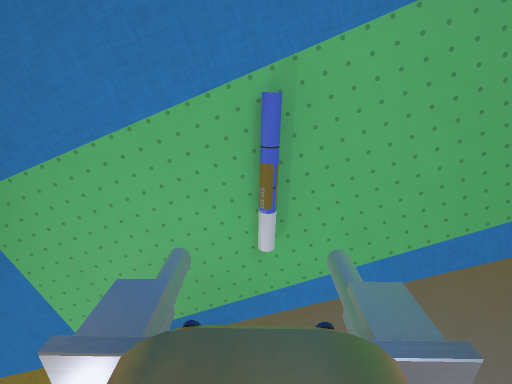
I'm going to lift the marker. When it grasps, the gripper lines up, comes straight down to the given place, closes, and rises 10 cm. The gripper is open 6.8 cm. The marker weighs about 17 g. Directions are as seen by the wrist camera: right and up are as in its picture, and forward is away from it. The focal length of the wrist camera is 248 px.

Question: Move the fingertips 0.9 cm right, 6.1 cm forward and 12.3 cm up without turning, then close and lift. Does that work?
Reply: No

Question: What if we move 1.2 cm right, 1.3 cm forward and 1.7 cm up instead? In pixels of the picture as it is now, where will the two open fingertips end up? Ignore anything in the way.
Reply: [219, 221] and [341, 222]
